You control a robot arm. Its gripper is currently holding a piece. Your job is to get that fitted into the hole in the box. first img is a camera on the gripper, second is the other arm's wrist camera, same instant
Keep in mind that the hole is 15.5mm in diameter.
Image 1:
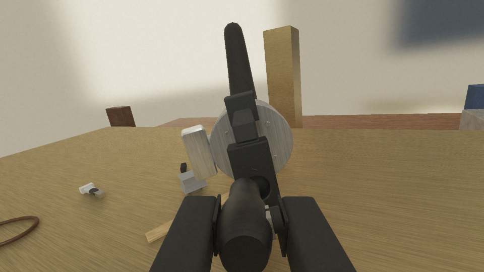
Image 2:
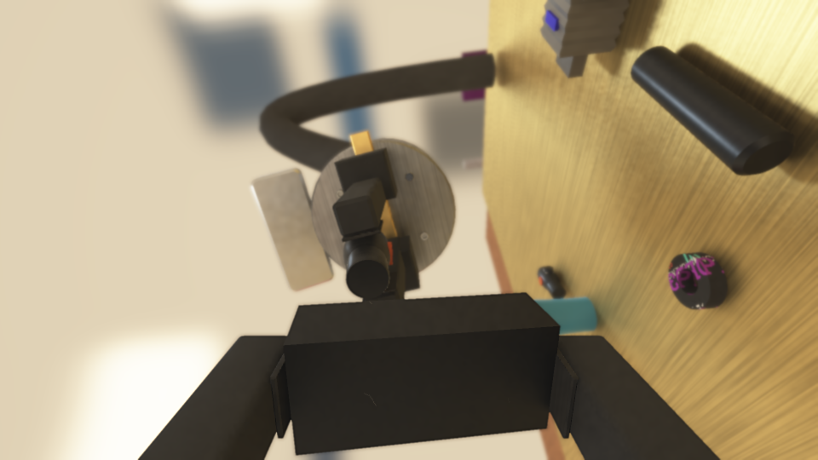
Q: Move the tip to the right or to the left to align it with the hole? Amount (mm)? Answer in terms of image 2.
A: 11.8 mm right
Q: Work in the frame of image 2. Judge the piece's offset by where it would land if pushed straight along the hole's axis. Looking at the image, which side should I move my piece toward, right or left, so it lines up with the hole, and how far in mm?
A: Right, 11.8 mm
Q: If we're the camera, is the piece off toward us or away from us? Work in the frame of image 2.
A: toward us
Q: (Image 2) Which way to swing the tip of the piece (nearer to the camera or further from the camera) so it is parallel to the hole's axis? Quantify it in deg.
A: 0°
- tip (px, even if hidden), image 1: (244, 191)
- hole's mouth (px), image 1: (257, 189)
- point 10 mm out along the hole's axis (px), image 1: (258, 196)
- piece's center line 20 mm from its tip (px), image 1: (244, 214)
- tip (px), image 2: (367, 279)
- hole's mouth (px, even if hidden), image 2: (422, 342)
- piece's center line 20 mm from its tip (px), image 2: (367, 257)
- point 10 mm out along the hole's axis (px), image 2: (416, 320)
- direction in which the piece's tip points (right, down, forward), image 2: [0.12, 0.26, -0.96]
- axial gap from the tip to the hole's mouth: 27.9 mm
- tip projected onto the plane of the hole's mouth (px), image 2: (369, 328)
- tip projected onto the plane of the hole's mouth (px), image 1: (244, 171)
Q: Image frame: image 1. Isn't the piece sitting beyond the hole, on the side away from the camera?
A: No
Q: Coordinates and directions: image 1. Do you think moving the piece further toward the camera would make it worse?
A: Yes
